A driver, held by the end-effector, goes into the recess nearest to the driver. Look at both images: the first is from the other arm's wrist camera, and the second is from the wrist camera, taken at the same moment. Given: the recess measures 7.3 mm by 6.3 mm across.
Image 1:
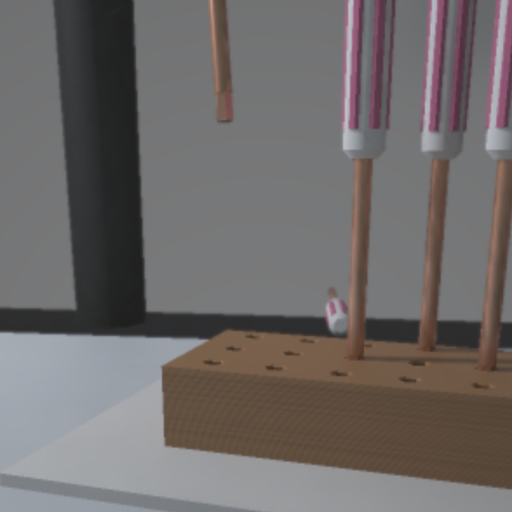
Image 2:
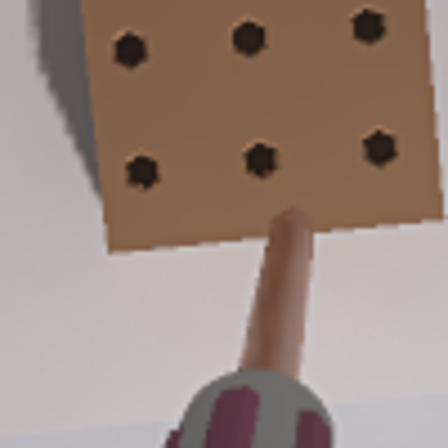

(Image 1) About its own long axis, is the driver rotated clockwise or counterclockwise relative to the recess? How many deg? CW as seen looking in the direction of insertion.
Can't tell exactly from this view: somewhere between 6° clockwise and 26° counterclockwise. A closer look or another angle would help.
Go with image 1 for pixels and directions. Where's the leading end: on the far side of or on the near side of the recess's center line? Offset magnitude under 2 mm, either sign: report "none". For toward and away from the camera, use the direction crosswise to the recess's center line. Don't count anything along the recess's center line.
none
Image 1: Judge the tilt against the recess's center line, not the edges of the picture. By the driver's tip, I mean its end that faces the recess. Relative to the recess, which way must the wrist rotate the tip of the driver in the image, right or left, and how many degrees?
Left, 4 degrees
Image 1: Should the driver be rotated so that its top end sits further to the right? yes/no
yes
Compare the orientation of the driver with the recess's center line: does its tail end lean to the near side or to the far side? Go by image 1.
Far side
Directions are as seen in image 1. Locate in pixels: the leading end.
(225, 121)
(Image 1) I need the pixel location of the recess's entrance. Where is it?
(235, 348)
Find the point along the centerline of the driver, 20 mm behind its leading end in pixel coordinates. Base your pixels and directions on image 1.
(221, 65)
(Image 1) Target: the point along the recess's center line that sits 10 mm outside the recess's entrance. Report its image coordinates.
(235, 324)
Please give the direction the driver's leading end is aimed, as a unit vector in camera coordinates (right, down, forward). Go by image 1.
[0.06, 0.98, 0.17]
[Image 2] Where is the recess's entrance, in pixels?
(260, 159)
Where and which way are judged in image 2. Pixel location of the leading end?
(292, 227)
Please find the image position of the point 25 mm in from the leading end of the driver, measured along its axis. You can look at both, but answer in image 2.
(285, 273)
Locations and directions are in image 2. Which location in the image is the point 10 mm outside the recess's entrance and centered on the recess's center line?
(263, 163)
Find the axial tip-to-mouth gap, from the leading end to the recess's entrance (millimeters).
88.3
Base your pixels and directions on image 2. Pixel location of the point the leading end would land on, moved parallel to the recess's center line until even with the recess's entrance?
(262, 175)
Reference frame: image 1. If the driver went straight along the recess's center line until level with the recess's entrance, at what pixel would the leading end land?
(227, 347)
